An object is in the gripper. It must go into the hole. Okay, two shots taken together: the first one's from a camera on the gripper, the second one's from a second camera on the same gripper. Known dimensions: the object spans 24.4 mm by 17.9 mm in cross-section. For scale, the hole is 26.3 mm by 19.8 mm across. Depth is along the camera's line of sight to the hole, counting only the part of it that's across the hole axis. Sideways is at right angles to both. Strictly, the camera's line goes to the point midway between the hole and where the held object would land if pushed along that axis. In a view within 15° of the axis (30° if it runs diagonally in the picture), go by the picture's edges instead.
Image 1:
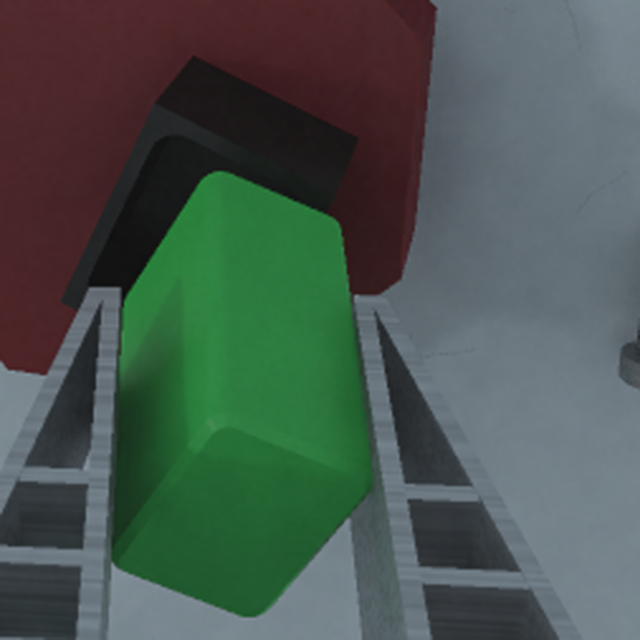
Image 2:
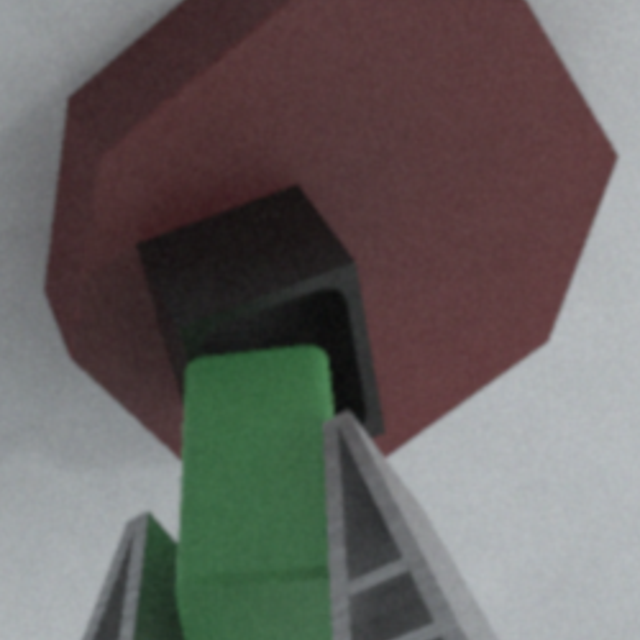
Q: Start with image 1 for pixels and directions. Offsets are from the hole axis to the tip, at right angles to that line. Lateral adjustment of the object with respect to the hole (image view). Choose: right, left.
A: Left
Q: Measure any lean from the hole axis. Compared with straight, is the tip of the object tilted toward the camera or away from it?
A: The tip is tilted 7° toward the camera.
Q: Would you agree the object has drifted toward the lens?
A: Yes
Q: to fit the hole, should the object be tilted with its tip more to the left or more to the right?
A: right
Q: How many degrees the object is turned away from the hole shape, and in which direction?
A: 4° clockwise
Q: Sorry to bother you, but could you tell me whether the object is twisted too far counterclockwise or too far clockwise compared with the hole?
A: Clockwise
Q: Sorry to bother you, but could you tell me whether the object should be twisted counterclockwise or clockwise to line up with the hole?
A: Counterclockwise
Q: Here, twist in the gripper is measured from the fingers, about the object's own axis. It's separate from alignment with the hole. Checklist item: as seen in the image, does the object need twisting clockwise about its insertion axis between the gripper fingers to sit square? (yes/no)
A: No
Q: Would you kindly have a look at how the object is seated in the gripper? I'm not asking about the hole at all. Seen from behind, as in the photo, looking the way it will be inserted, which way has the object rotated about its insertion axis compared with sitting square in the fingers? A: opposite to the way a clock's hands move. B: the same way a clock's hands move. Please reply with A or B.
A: B
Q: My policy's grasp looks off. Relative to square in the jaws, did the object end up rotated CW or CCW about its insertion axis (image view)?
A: CW
